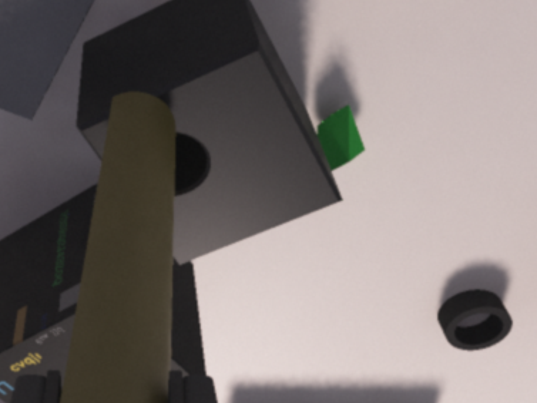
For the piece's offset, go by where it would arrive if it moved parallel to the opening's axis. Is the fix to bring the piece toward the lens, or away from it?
Away from the lens, 16.0 mm.
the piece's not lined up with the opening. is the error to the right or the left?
to the left
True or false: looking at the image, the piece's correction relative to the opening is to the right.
True
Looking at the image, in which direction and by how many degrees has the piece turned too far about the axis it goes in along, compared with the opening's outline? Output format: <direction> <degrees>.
clockwise 29
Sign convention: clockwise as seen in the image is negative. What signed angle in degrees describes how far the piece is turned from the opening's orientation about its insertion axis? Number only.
-29
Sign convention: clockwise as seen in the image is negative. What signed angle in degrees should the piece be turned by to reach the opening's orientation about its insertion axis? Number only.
29
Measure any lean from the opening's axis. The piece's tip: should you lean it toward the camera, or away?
toward
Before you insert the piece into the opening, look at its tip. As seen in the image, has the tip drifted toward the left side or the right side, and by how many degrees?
The right side, 5 degrees
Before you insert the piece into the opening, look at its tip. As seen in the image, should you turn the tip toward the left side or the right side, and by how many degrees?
The left side, 5 degrees
